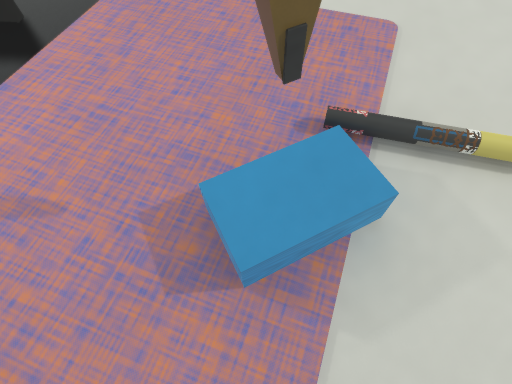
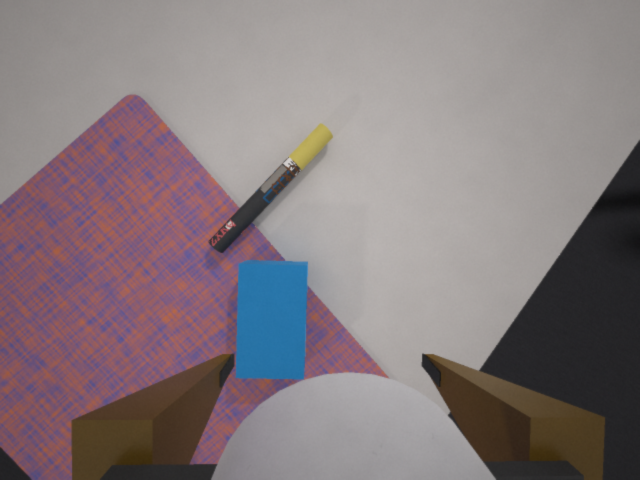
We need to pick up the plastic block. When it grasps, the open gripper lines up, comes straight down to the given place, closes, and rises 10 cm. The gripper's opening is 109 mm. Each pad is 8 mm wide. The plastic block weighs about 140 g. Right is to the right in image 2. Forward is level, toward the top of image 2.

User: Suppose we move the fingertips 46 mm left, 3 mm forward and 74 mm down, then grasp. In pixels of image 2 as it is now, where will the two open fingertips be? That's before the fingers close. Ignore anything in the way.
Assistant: (205, 315) and (334, 316)

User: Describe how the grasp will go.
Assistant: It's held firmly, and lifts cleanly.
